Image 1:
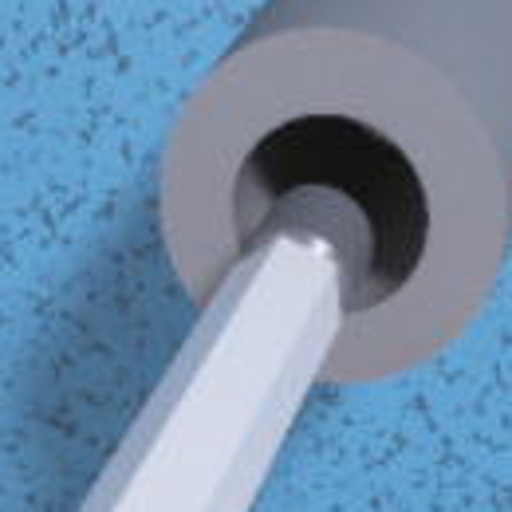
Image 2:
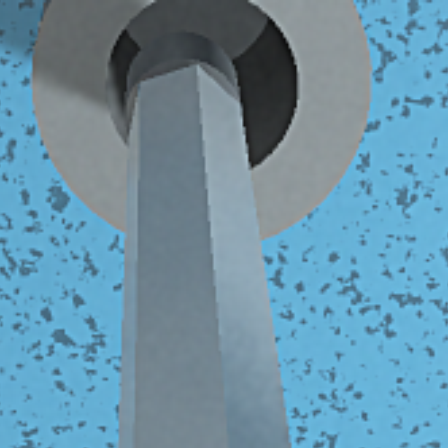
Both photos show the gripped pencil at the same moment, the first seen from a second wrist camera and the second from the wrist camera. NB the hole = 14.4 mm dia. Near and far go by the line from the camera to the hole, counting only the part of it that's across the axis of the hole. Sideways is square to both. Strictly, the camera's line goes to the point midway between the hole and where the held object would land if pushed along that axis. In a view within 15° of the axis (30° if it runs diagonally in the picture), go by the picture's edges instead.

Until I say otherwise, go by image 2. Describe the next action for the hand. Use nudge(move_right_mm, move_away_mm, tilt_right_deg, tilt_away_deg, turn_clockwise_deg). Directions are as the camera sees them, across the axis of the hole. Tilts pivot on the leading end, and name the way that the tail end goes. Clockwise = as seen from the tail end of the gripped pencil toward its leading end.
nudge(1.5, 0.4, 0, 0, 0)
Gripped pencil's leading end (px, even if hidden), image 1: [319, 237]
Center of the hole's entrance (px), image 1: [329, 217]
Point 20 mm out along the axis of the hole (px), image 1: [258, 342]
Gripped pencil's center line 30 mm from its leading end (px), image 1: [206, 437]
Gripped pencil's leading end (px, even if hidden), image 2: [181, 84]
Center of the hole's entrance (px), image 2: [202, 88]
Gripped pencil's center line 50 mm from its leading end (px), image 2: [196, 349]
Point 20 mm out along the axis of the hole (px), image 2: [209, 172]
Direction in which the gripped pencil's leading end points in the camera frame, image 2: [-0.05, -0.53, 0.85]
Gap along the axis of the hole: 0.2 mm
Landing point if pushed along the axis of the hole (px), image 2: [181, 84]
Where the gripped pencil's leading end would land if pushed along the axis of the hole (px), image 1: [320, 236]
